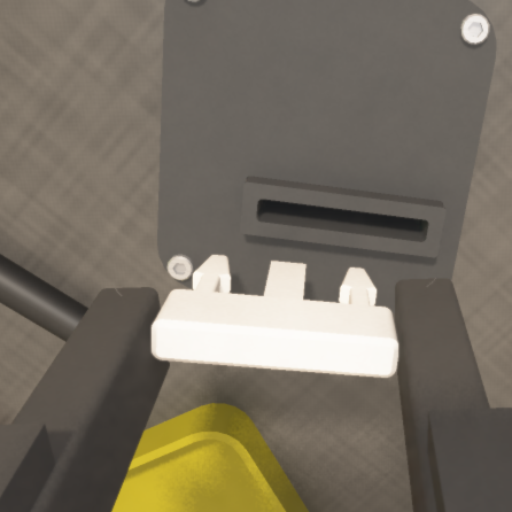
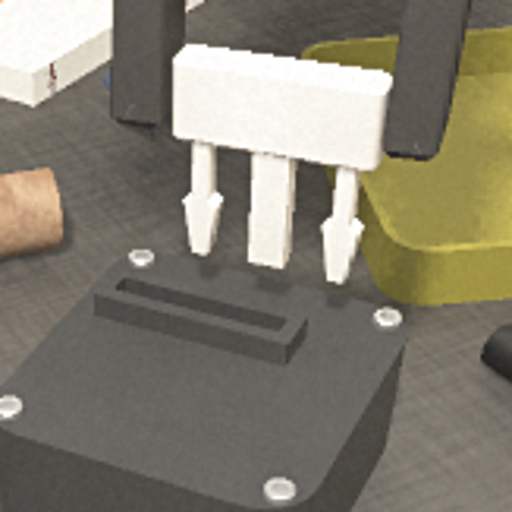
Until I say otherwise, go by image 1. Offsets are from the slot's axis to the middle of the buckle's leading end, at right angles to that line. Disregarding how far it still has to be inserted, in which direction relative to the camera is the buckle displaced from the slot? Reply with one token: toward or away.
away
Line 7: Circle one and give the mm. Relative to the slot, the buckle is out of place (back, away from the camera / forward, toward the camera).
Back, away from the camera, 10.3 mm
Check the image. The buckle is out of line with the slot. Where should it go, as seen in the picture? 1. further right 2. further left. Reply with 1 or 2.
1
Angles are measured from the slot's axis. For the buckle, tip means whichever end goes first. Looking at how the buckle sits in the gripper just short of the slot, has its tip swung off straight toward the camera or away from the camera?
Its tip has swung 2° away from the camera.
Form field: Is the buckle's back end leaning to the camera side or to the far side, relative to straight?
The back end leans 2° to the camera side.
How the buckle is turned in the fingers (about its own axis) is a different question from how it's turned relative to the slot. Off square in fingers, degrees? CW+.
+8°
